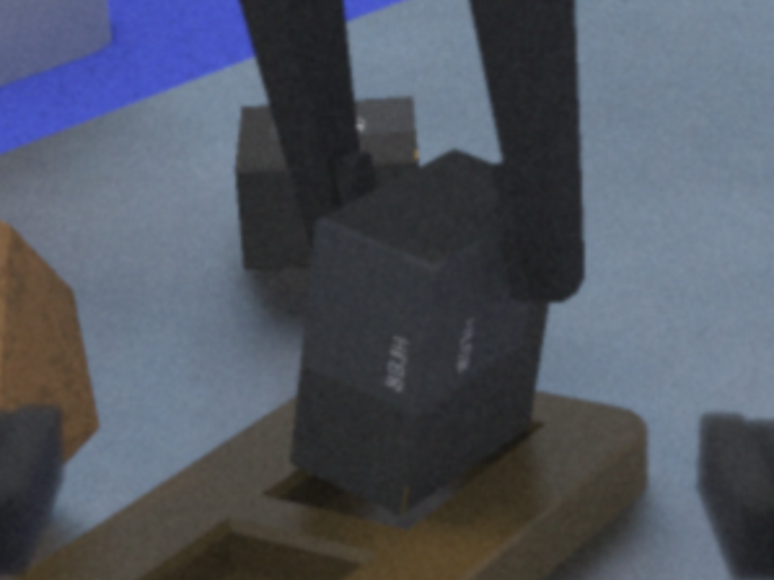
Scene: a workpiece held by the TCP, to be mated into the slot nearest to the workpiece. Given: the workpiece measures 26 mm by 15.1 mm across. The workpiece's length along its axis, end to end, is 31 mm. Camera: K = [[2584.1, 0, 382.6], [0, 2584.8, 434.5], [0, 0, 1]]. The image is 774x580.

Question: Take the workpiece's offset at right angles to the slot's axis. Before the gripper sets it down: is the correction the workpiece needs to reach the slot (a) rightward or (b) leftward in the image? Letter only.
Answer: b
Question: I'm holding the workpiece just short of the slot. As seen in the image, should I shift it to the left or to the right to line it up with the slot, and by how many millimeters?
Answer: To the left, 1 mm
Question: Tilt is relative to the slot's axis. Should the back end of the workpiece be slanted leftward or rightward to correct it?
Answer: It should be slanted leftward.
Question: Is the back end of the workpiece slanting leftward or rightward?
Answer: It slants rightward.
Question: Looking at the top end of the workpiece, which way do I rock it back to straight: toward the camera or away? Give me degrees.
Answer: Away from the camera, 7°
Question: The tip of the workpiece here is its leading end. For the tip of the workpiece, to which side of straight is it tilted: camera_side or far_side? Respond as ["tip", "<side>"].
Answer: ["tip", "far_side"]
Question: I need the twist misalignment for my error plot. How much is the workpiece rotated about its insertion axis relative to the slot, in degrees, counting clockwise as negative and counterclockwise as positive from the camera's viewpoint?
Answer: -2°
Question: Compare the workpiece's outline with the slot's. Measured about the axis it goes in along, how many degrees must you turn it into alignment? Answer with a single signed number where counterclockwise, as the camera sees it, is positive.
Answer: +2 degrees
